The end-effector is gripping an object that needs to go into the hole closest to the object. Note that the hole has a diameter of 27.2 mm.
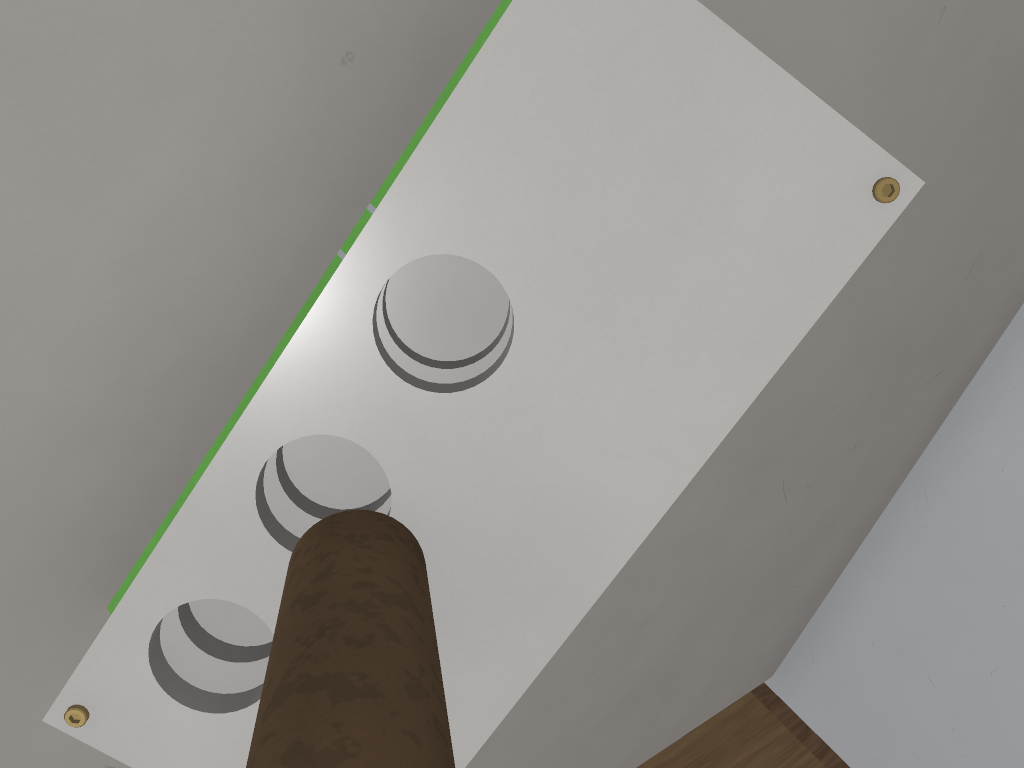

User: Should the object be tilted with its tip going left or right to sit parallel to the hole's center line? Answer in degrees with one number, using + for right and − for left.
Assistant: 5
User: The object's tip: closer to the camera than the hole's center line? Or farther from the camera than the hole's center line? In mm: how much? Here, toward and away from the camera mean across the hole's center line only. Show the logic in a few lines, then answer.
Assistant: Tip at [357, 573], hole at [323, 498]
Gap along the axis ≈ 7.6 mm
Pushed straight in, it lands at [362, 556]
Its miss has a component of 44.1 px farther from the camera
Scale that way ≈ 4.55 px/mm
Offset = 44.1 / 4.55 = 9.7 mm
Answer: 9.7 mm farther
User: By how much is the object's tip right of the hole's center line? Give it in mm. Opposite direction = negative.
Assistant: 11.1
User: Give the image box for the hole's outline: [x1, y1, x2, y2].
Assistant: [255, 434, 391, 560]
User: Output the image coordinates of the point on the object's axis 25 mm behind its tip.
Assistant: [355, 636]
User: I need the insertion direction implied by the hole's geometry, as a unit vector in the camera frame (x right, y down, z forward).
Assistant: [-0.04, -0.26, 0.96]
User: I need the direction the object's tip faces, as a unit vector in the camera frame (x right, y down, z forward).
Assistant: [-0.15, -0.22, 0.96]
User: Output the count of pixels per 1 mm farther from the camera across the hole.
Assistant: 4.6
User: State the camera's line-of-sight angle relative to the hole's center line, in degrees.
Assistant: 24
